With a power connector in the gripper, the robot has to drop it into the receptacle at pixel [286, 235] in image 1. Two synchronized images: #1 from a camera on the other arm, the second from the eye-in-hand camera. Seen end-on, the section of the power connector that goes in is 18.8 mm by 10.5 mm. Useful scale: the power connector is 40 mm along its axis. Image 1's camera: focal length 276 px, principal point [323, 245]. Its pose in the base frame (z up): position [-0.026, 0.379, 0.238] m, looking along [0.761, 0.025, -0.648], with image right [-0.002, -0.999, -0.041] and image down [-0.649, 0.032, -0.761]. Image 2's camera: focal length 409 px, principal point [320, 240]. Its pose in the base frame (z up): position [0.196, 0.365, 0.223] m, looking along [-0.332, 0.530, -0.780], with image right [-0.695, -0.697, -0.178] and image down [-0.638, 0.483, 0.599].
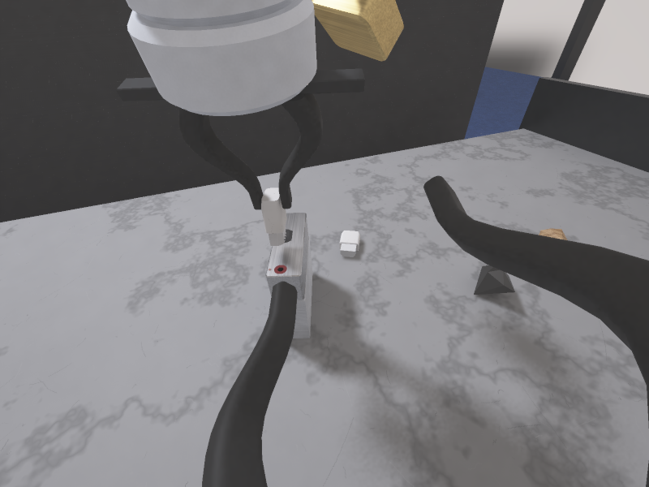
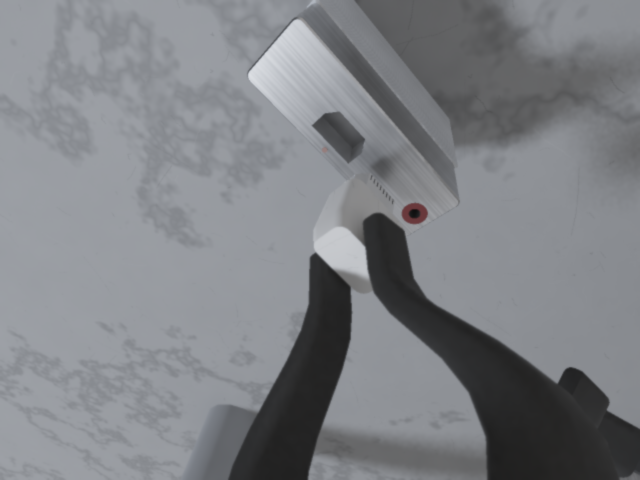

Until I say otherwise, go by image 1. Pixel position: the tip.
[278, 239]
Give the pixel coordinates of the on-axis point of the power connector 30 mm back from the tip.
[273, 206]
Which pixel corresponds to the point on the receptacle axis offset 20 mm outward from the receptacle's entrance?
[283, 217]
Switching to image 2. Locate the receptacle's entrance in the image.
[341, 135]
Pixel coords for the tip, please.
[371, 195]
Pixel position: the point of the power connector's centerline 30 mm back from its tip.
[357, 242]
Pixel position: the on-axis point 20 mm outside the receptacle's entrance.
[332, 161]
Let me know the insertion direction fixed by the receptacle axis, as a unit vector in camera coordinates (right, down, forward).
[0.18, -0.60, 0.78]
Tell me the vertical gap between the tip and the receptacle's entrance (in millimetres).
12 mm
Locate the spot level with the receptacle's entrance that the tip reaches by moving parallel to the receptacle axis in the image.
[373, 178]
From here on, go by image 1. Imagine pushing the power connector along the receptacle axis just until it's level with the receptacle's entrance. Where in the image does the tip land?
[281, 250]
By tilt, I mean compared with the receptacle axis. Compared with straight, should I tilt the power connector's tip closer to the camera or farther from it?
Farther from the camera.
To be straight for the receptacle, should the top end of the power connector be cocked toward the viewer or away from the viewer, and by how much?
Toward the viewer, 4°
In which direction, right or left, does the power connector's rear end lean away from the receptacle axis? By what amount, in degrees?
right, 1°
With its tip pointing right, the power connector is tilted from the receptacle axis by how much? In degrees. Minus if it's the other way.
-1
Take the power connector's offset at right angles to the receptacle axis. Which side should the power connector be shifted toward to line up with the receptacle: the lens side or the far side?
the far side
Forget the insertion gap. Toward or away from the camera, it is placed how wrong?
Too much toward the camera
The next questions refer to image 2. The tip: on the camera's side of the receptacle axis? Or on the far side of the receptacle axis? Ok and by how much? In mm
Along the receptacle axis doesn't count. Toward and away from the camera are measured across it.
far side, 13 mm
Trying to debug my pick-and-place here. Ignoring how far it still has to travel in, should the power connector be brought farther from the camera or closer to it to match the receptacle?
Closer
